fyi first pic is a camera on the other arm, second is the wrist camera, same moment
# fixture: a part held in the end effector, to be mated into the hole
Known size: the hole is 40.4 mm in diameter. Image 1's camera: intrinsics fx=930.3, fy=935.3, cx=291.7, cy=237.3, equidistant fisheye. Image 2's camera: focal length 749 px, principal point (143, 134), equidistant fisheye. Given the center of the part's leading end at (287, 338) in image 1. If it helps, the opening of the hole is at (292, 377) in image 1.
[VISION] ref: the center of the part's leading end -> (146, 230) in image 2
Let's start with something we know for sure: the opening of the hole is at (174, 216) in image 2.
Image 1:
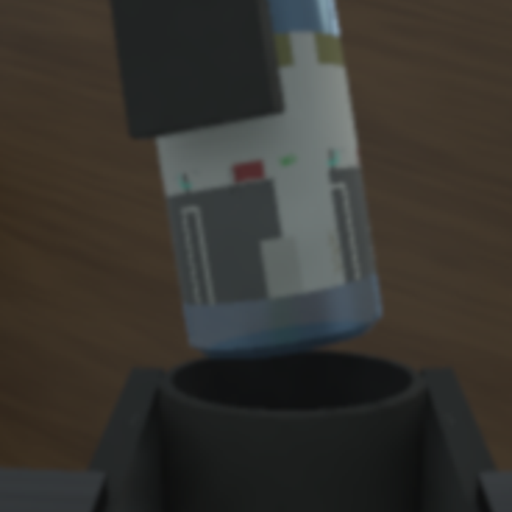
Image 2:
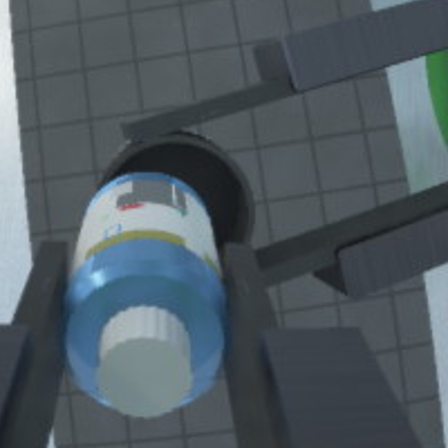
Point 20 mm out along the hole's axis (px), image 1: (292, 257)
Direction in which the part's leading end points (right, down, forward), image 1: [0.16, 0.99, 0.05]
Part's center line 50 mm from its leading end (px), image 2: (145, 316)
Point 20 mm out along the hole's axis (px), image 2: (177, 230)
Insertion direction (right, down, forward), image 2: [0.01, -0.06, 1.00]
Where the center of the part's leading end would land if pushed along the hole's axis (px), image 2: (146, 227)
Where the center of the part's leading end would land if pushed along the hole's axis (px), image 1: (287, 365)
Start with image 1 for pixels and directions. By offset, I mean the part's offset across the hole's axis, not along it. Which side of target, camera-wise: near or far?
Far.
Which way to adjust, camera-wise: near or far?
Near.
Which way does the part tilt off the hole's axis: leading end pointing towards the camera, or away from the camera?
Towards
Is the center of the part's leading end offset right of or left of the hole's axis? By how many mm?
Left, 0.7 mm
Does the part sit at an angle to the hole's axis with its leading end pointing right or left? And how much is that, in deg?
Right, 8.9°
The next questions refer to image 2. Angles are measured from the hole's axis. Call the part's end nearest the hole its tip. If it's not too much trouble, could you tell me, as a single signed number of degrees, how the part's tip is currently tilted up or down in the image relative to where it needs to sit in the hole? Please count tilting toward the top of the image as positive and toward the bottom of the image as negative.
+9.4°
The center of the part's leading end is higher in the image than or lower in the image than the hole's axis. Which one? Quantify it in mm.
Lower, 3.0 mm
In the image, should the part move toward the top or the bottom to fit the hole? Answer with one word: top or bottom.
top
